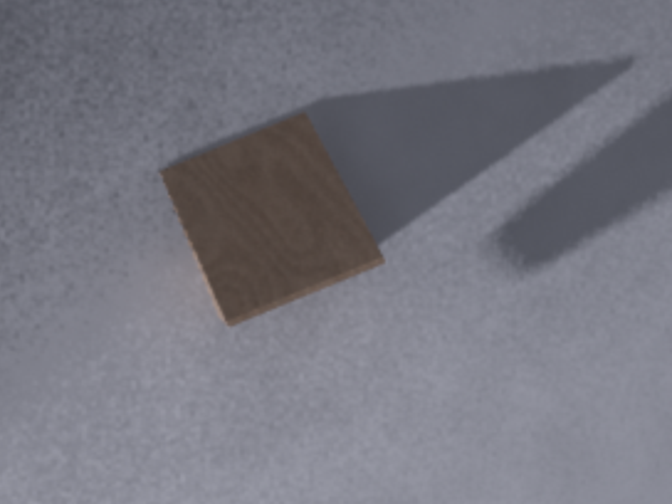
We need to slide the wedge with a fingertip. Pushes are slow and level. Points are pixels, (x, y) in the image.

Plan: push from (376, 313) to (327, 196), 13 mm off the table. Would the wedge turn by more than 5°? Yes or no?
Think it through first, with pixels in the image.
In the image, it goes mostly up.
The center of mass is at (274, 236).
The push's line passes right of the center of mass.
Pushing up, right of the center of mass, turns it counterclockwise.
Answer: Yes
